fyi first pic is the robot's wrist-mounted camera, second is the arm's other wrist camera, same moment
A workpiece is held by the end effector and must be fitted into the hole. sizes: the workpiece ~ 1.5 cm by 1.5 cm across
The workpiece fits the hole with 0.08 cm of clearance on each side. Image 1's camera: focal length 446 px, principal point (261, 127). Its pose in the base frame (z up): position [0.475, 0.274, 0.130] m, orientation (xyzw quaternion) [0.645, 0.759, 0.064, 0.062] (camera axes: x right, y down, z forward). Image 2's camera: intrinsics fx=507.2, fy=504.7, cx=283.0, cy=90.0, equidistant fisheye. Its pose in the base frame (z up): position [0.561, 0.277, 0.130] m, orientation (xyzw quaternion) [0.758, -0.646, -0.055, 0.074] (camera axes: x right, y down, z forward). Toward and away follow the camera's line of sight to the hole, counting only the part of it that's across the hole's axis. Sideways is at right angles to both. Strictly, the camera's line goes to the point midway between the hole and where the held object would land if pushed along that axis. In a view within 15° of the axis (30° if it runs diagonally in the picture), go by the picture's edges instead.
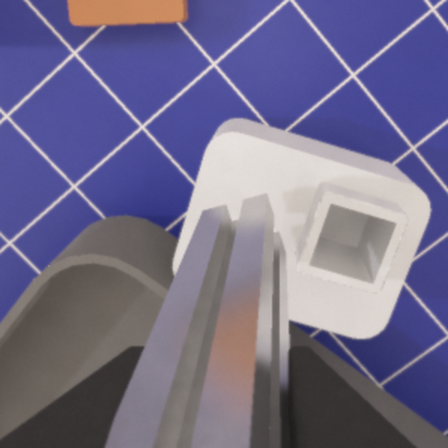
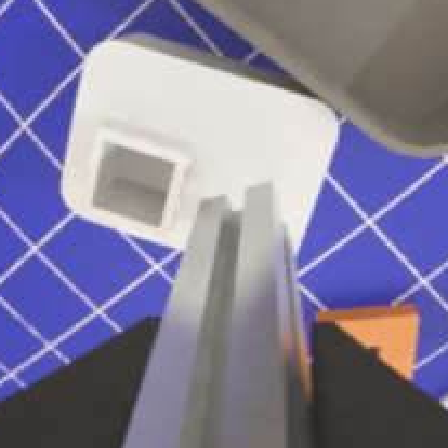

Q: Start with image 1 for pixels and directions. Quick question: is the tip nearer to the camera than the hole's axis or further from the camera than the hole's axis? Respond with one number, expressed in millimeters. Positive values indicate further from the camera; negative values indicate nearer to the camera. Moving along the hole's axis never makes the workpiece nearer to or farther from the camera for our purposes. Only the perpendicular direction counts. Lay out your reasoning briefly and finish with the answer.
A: Image 1: tip at (244, 231), hole at (352, 244)
Image 2: tip at (247, 222), hole at (131, 185)
Let g be the gap along the axis, d the offset away from image 1's camera, and s the offset to the right in image 1
s ≈ -24.0 mm
In image 1 it looks -11.1 mm out along the axis: 0.45 g + 0.87 d + 0.21 s = -11.1
In image 2 it looks -7.6 mm out along the axis: 0.45 g - 0.59 d + 0.67 s = -7.6
Solving: g = 5.8 mm, d = -10.0 mm
Answer: -10.0
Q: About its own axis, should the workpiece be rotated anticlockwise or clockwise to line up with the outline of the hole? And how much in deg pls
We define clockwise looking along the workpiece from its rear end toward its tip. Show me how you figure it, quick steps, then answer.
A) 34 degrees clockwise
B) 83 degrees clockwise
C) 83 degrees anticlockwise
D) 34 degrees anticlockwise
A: Across its tip, its midline runs from (213, 240) to (276, 223)
Matched to the hole, that would run from (212, 222) to (276, 241)
So it's rolled about 34° anticlockwise
Answer: A
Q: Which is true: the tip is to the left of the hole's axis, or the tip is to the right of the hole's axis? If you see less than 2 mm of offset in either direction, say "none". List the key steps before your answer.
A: Tip at (244, 231), hole at (352, 244)
Gap along the axis ≈ 5.8 mm
Pushed straight in, it lands at (245, 221)
Its miss has a component of 101.1 px to the left
Scale that way ≈ 4.2 px/mm
Offset = 101.1 / 4.2 = 24.1 mm
Answer: left
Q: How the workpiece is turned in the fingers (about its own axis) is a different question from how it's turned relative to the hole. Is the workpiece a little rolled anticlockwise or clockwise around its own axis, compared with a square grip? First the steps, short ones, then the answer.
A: Across its tip, its midline runs from (213, 240) to (276, 223)
Square in the fingers, that would run from (211, 231) to (278, 232)
So it's rolled about 17° anticlockwise
Answer: anticlockwise
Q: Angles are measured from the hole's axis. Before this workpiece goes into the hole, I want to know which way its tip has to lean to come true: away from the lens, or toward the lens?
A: Away from the lens
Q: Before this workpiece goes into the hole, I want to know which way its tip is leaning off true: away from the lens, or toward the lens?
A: Toward the lens
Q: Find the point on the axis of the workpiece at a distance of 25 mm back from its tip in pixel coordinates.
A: (233, 296)
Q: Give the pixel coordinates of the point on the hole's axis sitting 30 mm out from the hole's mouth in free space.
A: (385, 319)
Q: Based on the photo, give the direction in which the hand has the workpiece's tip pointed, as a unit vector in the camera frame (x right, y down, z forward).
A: [0.04, -0.21, 0.98]
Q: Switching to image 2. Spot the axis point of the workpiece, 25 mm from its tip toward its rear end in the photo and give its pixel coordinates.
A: (243, 284)
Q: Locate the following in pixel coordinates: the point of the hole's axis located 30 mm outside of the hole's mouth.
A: (84, 249)
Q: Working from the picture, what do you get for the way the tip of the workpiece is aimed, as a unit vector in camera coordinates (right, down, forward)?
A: [-0.04, -0.15, 0.99]
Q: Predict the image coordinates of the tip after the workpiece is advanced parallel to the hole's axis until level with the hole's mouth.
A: (249, 211)
